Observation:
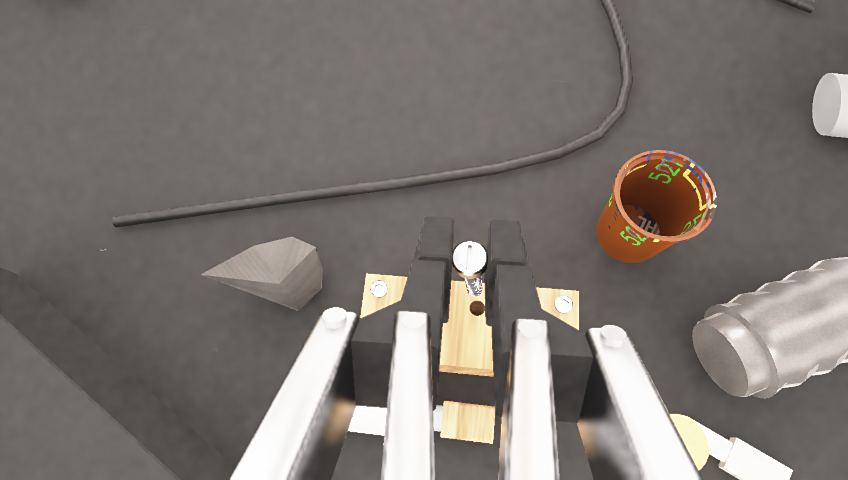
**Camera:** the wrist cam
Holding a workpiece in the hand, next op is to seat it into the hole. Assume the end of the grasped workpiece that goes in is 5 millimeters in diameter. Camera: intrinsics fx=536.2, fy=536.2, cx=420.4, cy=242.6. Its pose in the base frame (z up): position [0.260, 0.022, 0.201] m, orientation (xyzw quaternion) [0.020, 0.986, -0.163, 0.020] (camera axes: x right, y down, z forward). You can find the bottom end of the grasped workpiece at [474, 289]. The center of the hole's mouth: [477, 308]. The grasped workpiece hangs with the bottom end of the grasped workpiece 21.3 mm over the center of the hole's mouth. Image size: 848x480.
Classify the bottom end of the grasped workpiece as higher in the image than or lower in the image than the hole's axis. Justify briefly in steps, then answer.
Tip at [474, 289], hole at [477, 308]
Gap along the axis ≈ 21.3 mm
Pushed straight in, it lands at [471, 303]
Its miss has a component of 4.3 px toward the top of the picture
Scale that way ≈ 2.79 px/mm
Offset = 4.3 / 2.79 = 1.5 mm
Answer: Higher
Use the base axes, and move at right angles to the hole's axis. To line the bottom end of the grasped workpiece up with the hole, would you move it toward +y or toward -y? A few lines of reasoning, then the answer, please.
Move to the right ≈ 1.9 mm, along [-1.00, 0.03, 0.00]
Move toward the bottom of the picture ≈ 1.6 mm, along [0.03, 1.00, 0.00]
y: 1.9 × 0.03 + 1.6 × 1.0 = 1.7 mm
Answer: +y
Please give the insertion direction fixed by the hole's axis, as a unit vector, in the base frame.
[0.00, 0.00, -1.00]
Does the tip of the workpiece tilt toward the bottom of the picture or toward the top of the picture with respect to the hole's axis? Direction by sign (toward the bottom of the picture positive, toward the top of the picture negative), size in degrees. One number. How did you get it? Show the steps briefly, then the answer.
Tip at [474, 289]
30 mm back along its center line: [470, 261]
If it were straight, that would be at [480, 262]
The difference has a component of 0.8 px toward the top of the picture
At about 3.63 px/mm, that's 0.8 / 3.63 = 0.2 mm
Its top leans asin(0.2 / 30) = 0° that way
Answer: 0
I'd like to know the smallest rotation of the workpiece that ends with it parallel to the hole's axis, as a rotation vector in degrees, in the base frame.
[-1, -5, 0]
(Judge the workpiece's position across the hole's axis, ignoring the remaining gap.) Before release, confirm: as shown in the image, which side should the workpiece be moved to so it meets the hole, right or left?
Right
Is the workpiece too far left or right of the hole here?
left
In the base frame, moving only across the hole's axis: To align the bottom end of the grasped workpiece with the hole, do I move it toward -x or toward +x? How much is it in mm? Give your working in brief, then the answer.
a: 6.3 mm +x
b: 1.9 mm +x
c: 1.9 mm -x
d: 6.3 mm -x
Move to the right ≈ 1.9 mm, along [-1.00, 0.03, 0.00]
Move toward the bottom of the picture ≈ 1.6 mm, along [0.03, 1.00, 0.00]
x: 1.9 × -1.0 + 1.6 × 0.03 = -1.9 mm
Answer: c
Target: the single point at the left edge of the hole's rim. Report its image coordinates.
[469, 308]
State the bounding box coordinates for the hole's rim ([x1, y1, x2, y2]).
[469, 300, 485, 315]
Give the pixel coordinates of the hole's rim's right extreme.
[485, 308]
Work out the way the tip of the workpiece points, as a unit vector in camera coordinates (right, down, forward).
[0.13, 0.32, 0.94]
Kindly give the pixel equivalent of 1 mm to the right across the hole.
2.8
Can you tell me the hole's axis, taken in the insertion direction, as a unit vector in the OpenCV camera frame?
[0.05, 0.32, 0.95]
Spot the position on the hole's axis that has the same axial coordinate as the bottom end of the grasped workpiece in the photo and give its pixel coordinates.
[480, 294]
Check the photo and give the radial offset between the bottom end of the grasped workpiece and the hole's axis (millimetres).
2.4
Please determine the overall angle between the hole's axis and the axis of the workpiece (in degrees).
5
